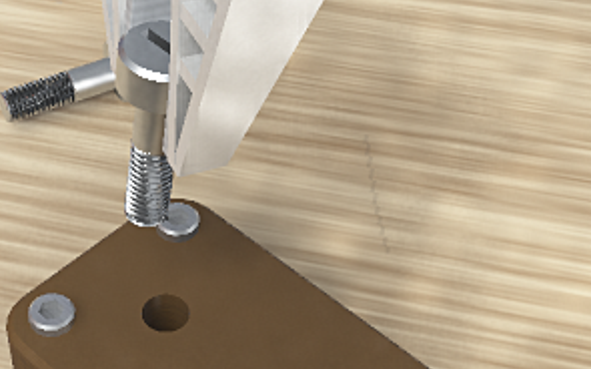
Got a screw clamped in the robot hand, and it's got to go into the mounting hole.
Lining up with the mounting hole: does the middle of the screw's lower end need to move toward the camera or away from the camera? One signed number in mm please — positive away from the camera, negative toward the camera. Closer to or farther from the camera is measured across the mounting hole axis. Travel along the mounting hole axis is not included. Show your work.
Tip at [145, 212], mounting hole at [165, 312]
Gap along the axis ≈ 12.0 mm
Pushed straight in, it lands at [147, 281]
Its miss has a component of 31.8 px away from the camera
Scale that way ≈ 6.66 px/mm
Offset = 31.8 / 6.66 = 4.8 mm
=> -4.8

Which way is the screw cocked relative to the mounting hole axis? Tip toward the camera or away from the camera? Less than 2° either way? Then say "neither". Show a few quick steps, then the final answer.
If it were straight, the screw would be seen about 43° from end-on
It's seen about 46° from end-on
Its tail end leans 46 - 43 = 3° away from the camera, so its tip points toward the camera
=> Toward

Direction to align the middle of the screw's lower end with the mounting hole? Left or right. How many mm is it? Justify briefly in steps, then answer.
Tip at [145, 212], mounting hole at [165, 312]
Gap along the axis ≈ 12.0 mm
Pushed straight in, it lands at [147, 281]
Its miss has a component of 18.0 px left
Scale that way ≈ 8.53 px/mm
Offset = 18.0 / 8.53 = 2.1 mm
=> 2.1 mm right
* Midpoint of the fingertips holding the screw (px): [166, 115]
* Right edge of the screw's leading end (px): [167, 213]
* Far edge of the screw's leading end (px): [145, 197]
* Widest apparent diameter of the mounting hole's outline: 48 px
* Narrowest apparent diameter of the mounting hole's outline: 38 px
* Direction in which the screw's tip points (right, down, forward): [-0.07, 0.65, 0.76]
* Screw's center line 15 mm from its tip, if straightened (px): [143, 111]
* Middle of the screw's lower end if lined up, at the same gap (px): [165, 244]
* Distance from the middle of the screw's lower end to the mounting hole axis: 5.2 mm
